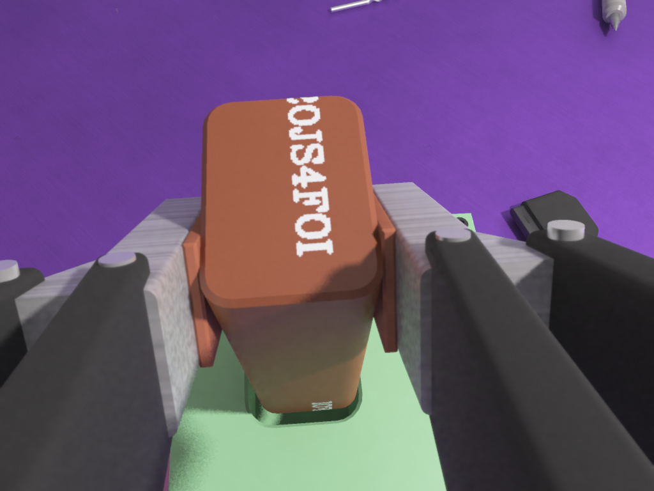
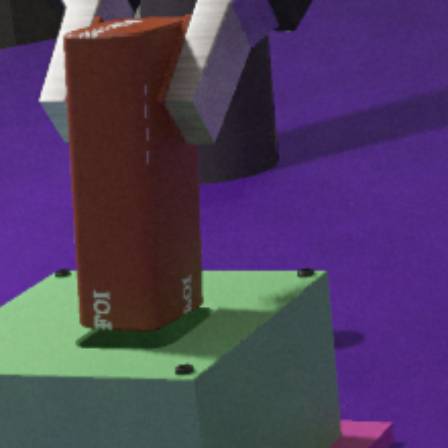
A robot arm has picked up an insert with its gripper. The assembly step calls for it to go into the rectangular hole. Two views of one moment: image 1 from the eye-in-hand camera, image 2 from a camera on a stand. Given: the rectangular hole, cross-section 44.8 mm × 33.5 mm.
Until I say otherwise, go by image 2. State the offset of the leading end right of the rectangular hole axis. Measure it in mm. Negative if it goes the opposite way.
-1

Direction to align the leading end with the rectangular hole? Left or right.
right

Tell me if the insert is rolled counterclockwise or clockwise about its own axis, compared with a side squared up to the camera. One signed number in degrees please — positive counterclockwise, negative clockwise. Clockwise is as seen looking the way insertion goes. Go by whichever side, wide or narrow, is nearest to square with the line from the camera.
-27

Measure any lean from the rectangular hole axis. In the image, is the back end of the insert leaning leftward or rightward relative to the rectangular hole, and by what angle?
Rightward, 4°

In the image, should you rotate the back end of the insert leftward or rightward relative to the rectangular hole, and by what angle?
Leftward, 4°

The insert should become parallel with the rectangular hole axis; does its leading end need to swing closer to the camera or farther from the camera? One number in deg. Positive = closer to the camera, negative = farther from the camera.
-3

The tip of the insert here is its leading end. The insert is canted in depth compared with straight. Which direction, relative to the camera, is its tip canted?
Toward the camera

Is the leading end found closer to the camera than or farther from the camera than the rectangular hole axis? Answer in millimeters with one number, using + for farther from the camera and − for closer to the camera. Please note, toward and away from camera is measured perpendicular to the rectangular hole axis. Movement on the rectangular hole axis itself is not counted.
0
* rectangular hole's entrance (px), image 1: [300, 349]
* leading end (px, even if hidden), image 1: [304, 345]
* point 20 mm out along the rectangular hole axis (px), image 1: [301, 324]
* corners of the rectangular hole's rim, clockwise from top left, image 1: [246, 288], [346, 283], [361, 418], [248, 426]
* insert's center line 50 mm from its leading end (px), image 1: [297, 282]
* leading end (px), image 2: [142, 315]
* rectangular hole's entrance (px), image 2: [146, 325]
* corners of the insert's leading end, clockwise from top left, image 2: [78, 327], [131, 299], [204, 304], [153, 332]
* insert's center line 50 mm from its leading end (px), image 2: [134, 159]
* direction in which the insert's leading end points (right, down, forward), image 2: [0.08, 0.93, 0.37]
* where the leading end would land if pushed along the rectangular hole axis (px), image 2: [143, 325]
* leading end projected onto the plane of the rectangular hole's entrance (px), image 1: [304, 349]
